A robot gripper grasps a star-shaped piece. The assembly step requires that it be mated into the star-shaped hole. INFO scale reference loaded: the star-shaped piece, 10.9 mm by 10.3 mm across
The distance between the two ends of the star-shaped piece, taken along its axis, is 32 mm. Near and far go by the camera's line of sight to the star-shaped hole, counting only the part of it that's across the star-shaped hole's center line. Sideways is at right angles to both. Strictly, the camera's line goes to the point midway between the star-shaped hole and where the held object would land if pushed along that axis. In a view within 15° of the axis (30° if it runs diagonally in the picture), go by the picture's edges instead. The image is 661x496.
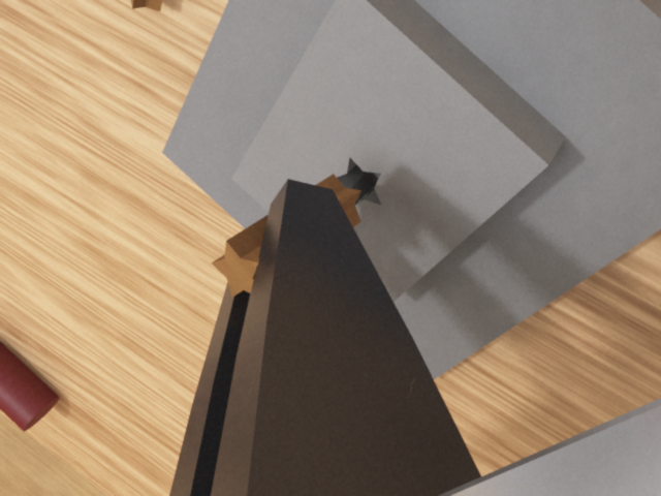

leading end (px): (341, 200)
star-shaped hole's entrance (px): (359, 184)
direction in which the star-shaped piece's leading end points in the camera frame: [0.54, -0.42, 0.73]
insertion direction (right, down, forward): [0.49, -0.51, 0.70]
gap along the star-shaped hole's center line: 7.4 mm
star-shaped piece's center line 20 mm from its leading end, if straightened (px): (286, 253)
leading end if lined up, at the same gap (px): (342, 201)
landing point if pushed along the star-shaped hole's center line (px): (358, 184)
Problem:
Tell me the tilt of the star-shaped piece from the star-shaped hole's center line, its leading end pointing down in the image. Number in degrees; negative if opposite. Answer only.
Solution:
6
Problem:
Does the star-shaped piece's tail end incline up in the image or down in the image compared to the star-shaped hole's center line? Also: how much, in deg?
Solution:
6 degrees up
